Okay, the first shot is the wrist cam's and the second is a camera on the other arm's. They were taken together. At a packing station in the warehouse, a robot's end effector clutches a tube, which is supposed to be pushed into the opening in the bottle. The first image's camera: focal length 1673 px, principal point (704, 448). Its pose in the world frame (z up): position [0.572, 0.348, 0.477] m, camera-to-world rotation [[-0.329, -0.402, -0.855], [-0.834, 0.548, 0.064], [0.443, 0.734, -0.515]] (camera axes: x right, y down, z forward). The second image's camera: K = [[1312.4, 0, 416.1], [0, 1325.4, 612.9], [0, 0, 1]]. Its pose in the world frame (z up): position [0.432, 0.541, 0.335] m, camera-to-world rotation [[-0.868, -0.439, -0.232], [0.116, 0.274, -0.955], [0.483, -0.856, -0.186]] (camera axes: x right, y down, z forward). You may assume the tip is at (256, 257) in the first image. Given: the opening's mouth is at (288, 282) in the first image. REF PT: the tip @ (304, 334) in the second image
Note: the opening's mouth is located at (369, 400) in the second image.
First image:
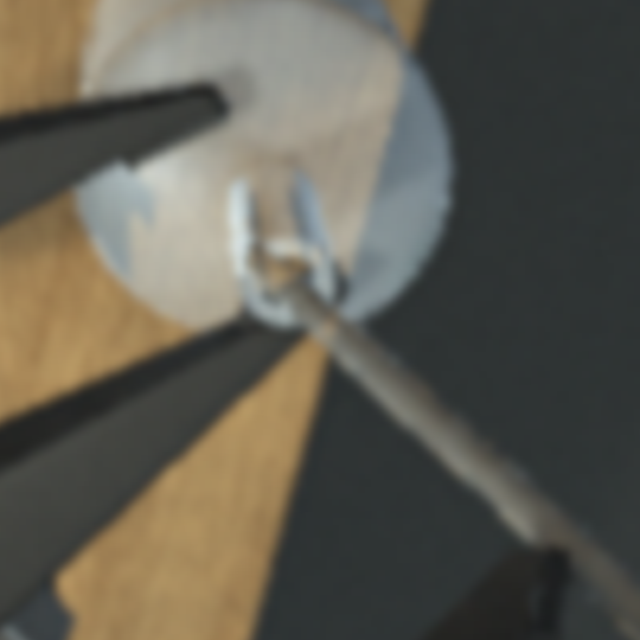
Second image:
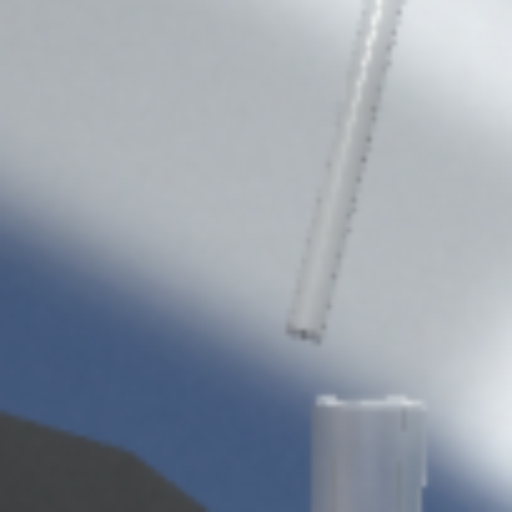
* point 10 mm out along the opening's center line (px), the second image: (371, 307)
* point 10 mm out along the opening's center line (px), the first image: (294, 311)
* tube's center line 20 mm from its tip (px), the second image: (346, 157)
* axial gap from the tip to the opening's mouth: 6.9 mm
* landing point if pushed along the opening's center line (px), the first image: (253, 238)
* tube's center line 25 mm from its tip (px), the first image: (343, 337)
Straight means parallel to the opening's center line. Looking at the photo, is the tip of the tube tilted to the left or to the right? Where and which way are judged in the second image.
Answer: To the left.
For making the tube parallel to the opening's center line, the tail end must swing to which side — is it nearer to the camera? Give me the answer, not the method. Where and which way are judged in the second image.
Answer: yes
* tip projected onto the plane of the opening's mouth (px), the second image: (303, 399)
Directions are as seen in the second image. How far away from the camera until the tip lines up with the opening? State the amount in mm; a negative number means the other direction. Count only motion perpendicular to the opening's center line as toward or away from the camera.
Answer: 0.3
